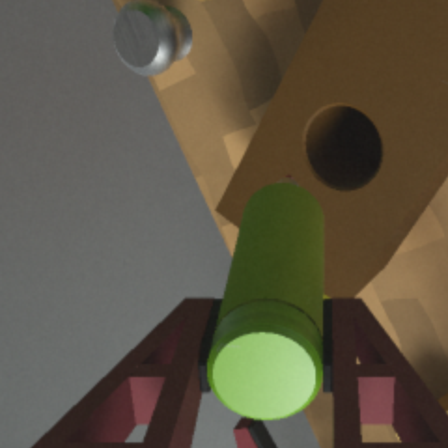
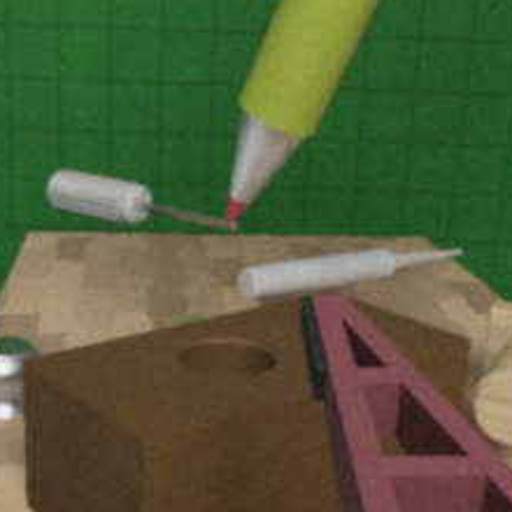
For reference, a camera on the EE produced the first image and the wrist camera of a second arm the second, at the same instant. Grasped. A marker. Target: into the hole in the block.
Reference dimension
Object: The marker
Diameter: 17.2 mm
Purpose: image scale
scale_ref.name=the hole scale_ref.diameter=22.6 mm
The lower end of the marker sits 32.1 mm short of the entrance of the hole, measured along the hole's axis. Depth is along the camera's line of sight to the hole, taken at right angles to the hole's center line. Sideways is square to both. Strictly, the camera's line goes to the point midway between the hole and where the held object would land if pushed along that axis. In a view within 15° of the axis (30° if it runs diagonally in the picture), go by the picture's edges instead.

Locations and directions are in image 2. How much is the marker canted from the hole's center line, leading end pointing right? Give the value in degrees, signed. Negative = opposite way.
-20
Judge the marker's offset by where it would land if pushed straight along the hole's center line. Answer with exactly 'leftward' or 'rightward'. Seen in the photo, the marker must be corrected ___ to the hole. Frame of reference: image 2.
rightward
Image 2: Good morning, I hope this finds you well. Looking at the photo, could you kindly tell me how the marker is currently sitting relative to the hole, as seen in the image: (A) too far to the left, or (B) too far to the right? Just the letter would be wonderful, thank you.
A
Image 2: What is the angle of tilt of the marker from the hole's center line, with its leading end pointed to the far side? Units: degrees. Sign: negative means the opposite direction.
13
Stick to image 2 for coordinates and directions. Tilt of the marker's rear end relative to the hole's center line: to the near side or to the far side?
near side
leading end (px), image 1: [288, 178]
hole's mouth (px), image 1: [341, 148]
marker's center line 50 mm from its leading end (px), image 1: [277, 270]
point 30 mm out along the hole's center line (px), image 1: [294, 172]
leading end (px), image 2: [229, 222]
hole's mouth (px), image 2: [227, 356]
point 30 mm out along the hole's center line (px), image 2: [232, 230]
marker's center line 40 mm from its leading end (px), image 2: [304, 55]
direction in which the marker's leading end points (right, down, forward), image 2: [-0.37, 0.79, 0.50]
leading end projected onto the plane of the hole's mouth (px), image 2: [223, 356]
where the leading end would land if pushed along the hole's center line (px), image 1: [339, 151]
